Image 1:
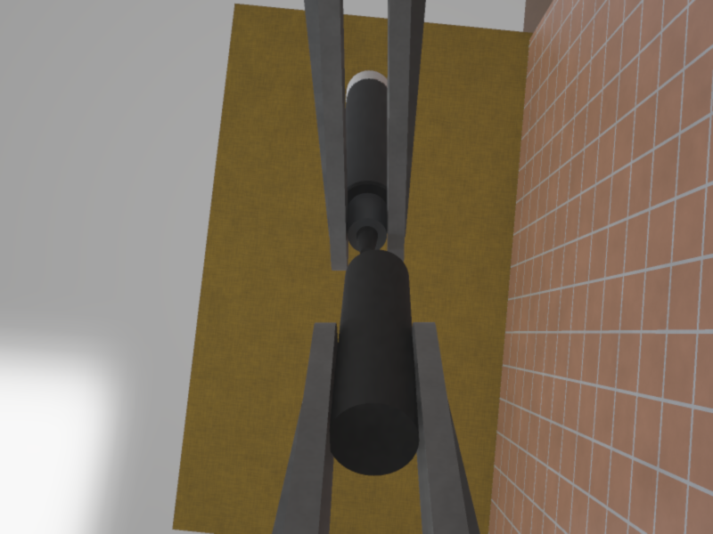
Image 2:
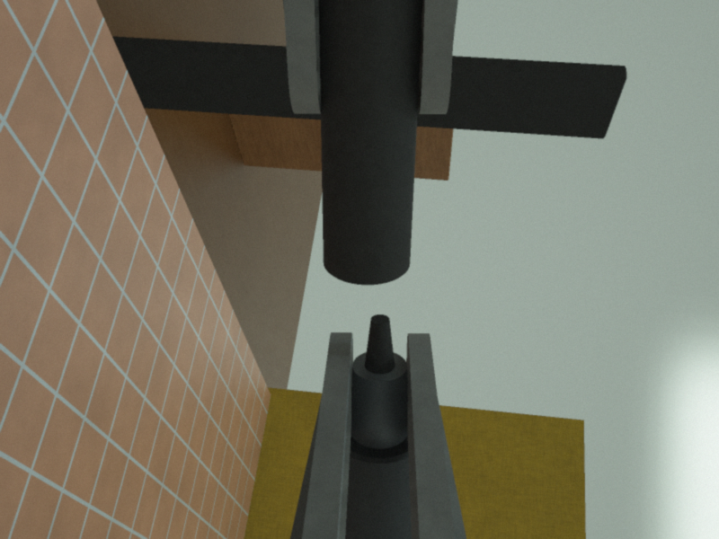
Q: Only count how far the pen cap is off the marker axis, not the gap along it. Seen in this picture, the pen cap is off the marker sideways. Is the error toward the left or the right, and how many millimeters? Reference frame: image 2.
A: Toward the left, 2 mm

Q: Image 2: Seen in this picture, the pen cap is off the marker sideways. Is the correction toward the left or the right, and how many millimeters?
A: Toward the right, 2 mm

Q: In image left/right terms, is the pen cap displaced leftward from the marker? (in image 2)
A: Yes

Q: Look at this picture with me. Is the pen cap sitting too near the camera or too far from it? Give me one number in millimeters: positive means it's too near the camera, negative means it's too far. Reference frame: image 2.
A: -1 mm

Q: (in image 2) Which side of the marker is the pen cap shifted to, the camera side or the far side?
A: The far side, 1 mm.

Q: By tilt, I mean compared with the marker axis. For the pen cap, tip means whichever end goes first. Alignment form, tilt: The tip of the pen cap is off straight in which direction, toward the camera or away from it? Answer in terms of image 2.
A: The tip is off straight by 3° away from the camera.
